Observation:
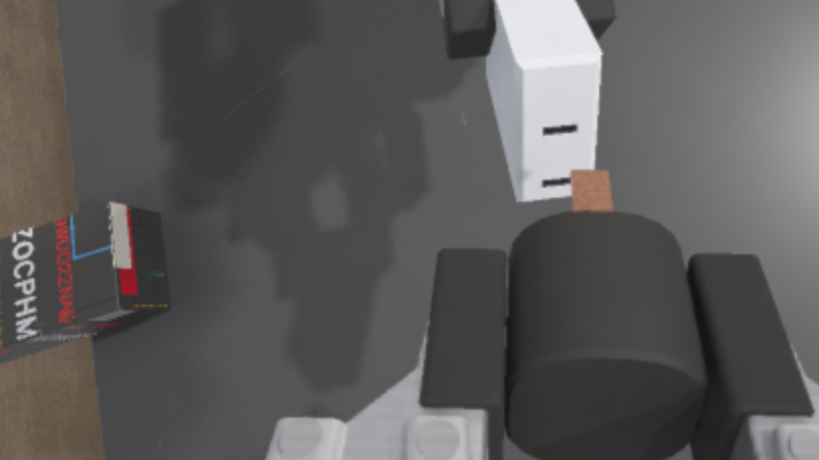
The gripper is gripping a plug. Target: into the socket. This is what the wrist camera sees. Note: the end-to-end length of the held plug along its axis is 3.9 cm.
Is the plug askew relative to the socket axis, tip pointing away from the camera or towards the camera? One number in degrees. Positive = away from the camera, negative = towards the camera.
-2

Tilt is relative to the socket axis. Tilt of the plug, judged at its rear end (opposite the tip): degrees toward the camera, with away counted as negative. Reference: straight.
-2°

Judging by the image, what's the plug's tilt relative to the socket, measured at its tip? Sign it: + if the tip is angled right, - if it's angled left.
12°

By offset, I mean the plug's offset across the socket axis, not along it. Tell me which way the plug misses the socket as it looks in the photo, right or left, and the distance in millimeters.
Right, 2.1 millimeters

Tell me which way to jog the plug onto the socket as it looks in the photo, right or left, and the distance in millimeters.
Left, 2.1 millimeters
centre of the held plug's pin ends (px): [585, 196]
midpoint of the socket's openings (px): [559, 156]
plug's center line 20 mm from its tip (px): [593, 296]
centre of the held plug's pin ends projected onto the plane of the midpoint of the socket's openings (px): [569, 151]
